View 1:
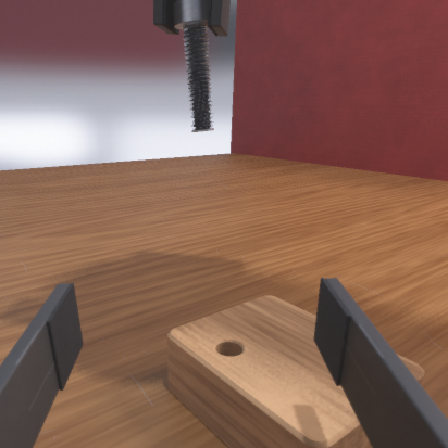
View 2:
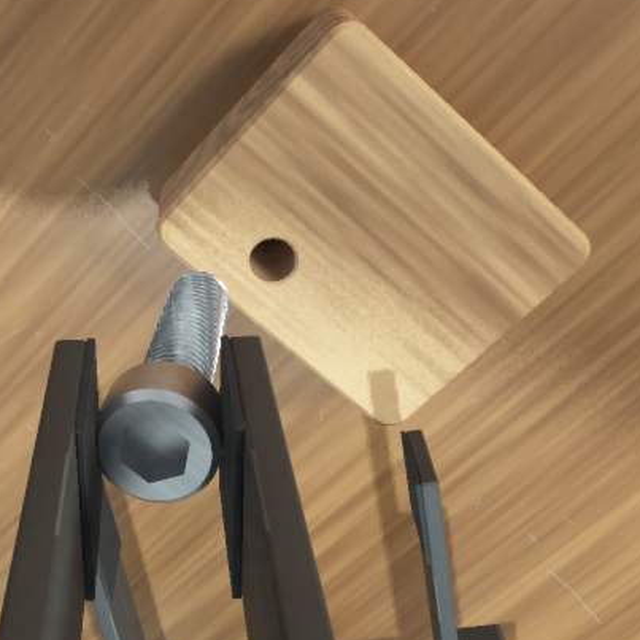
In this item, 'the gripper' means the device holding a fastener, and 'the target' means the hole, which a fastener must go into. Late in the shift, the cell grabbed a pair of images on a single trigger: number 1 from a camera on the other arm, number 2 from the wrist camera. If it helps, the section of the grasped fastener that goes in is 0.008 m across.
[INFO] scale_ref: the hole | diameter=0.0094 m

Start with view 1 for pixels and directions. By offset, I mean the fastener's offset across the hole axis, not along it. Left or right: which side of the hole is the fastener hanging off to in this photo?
left
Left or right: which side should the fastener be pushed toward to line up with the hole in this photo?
right
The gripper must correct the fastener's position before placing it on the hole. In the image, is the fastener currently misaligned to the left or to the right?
To the left
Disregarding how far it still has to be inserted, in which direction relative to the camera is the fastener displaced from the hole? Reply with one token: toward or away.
away
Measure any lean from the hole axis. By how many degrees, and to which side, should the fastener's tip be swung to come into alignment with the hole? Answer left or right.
6 degrees, left
